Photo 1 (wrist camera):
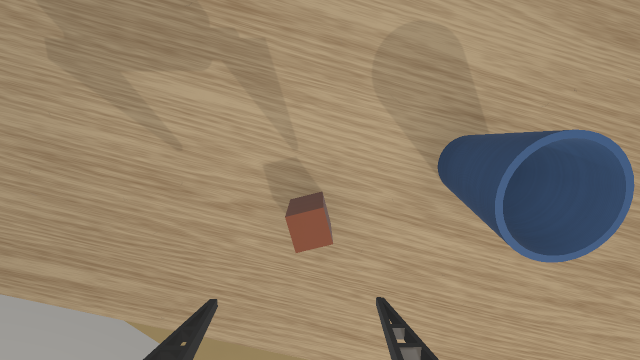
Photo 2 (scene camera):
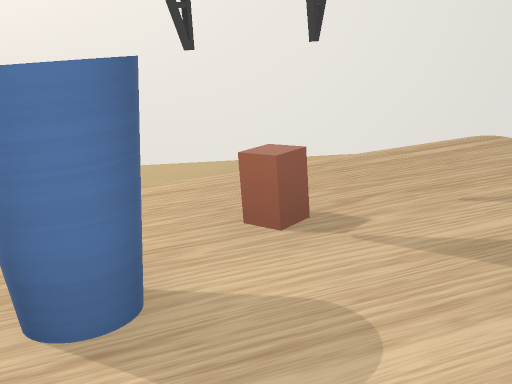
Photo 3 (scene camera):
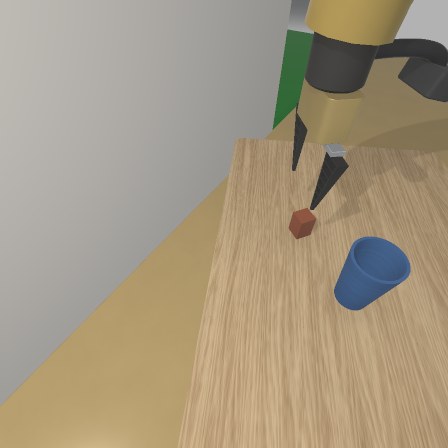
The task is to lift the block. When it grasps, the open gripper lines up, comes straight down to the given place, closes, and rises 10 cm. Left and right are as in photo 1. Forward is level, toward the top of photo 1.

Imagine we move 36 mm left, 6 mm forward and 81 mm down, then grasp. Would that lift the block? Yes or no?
No

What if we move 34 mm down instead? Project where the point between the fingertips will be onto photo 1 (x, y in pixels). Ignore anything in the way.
(300, 265)

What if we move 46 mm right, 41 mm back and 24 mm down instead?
(381, 338)
